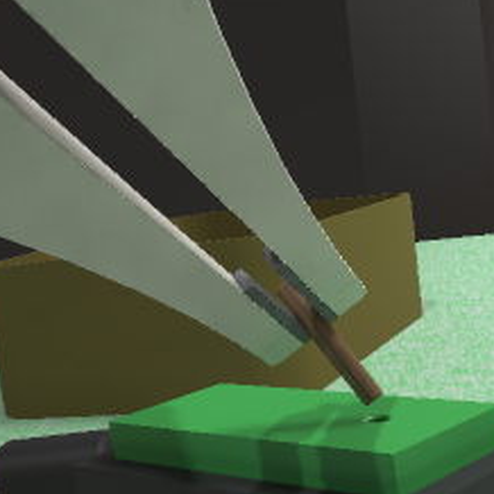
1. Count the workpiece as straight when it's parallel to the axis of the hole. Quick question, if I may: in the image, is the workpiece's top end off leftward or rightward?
It is off 31° leftward.

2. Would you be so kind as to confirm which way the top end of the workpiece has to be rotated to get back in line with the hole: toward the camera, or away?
Toward

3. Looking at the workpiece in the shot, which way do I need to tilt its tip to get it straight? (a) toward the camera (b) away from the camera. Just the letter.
b

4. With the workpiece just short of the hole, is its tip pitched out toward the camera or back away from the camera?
Out toward the camera
